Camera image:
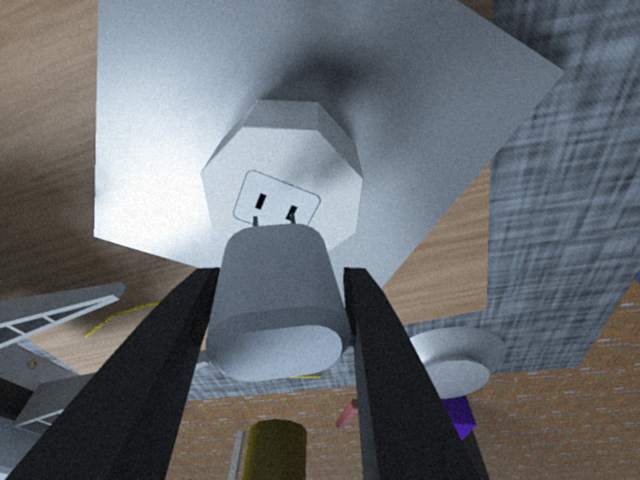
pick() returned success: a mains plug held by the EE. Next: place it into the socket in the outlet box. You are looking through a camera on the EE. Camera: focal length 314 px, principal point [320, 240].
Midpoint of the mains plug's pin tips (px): [274, 222]
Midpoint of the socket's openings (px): [276, 207]
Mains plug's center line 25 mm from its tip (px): [276, 262]
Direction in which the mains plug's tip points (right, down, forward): [-0.14, -0.52, 0.84]
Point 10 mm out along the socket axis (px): [273, 222]
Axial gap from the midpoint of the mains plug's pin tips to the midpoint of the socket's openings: 13 mm
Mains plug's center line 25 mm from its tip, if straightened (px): [265, 271]
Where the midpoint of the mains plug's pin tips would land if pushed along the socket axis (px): [278, 202]
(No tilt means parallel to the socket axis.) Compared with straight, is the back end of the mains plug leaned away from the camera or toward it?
Toward the camera
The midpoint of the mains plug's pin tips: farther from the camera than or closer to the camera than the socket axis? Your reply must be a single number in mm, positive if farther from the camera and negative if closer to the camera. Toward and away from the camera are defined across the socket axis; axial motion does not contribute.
-2
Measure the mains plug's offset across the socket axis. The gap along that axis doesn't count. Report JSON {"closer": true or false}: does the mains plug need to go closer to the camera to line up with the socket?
{"closer": false}
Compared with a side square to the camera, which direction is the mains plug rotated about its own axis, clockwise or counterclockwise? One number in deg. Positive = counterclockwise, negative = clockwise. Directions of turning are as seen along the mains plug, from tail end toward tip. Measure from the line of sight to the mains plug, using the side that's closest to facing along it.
+2
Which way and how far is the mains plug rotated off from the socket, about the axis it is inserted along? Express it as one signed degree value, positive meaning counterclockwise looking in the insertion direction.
+25°
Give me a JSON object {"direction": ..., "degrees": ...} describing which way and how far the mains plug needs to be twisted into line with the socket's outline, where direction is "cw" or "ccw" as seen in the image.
{"direction": "cw", "degrees": 25}
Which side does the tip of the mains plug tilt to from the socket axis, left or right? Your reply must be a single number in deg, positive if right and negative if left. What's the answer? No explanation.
-6
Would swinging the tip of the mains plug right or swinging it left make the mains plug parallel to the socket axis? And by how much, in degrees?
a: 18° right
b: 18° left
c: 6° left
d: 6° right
d
